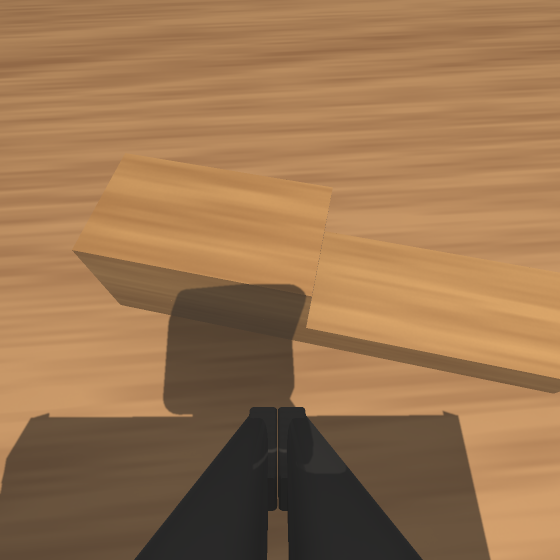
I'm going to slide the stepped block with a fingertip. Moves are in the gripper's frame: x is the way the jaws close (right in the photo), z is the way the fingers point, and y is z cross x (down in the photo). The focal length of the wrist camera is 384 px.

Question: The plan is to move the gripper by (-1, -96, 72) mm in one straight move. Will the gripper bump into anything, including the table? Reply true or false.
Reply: true
